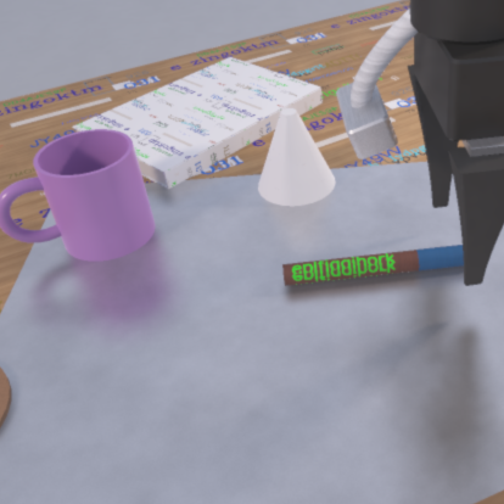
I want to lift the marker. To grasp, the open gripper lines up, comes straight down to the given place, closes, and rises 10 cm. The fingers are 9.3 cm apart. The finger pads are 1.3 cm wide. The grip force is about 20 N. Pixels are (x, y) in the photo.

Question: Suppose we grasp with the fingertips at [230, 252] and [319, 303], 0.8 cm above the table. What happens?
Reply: A finger catches its edge, and pushes it aside.
